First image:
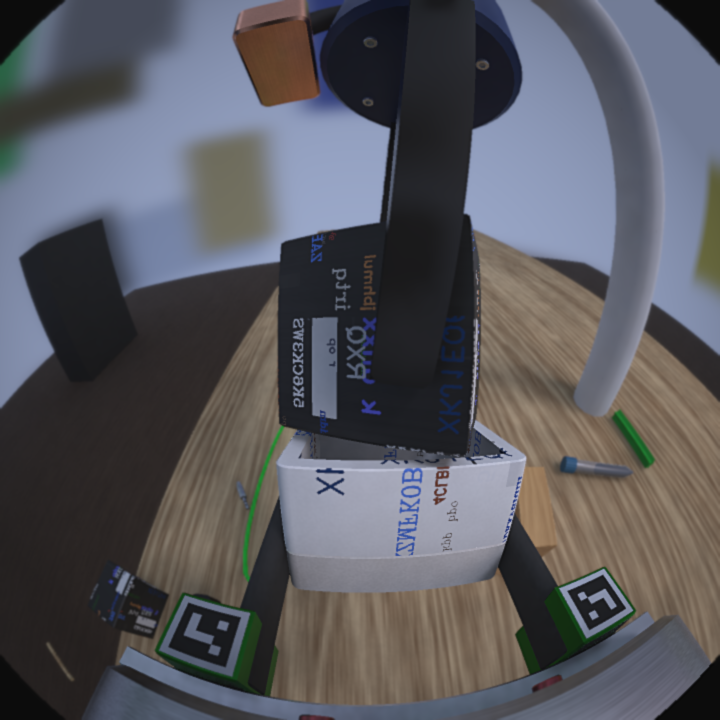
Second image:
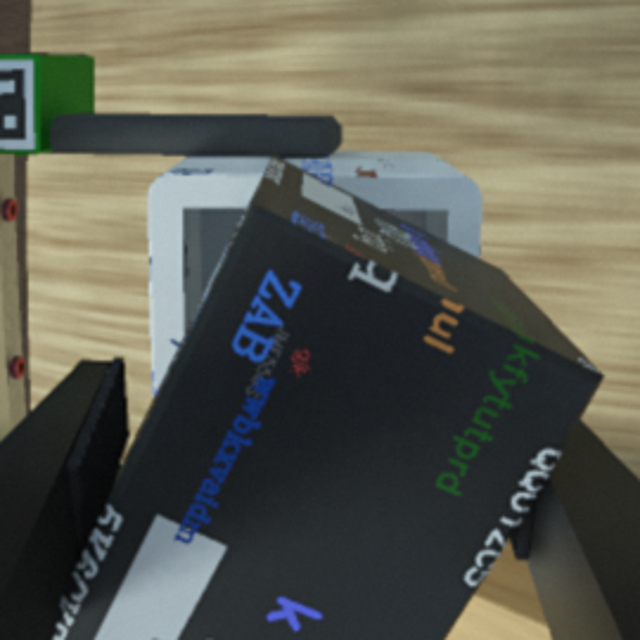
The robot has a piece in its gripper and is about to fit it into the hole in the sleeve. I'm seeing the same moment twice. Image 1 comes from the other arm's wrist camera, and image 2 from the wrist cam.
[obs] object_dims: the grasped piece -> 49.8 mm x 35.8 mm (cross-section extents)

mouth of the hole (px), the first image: (398, 434)
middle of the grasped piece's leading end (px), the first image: (386, 424)
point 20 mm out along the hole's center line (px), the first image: (400, 367)
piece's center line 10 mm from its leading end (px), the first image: (387, 390)
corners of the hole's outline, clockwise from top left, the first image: (319, 416), (459, 416), (506, 453), (298, 458)
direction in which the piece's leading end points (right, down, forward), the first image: [-0.01, 1.00, 0.07]
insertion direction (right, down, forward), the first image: [-0.01, 1.00, 0.07]
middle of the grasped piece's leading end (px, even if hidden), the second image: (308, 366)
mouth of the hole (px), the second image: (314, 384)
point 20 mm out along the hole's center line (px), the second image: (315, 432)
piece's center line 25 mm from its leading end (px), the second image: (309, 428)
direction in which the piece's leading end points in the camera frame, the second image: [-0.03, -0.14, 0.99]
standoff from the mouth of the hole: 0.3 cm
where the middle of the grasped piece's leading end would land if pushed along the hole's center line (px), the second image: (308, 359)
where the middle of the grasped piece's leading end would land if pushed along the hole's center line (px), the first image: (385, 435)
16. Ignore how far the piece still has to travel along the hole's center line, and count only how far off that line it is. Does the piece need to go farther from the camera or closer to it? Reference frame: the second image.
Farther from the camera, by 4 mm.
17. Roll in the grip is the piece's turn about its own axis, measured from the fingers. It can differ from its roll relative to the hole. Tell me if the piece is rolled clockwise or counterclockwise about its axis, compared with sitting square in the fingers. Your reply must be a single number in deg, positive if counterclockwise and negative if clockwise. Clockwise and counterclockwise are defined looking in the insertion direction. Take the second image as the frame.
-26
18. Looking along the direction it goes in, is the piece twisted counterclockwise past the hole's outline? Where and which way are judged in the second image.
No.
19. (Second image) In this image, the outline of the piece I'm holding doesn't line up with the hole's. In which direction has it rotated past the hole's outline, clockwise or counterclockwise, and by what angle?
Clockwise, 26°.
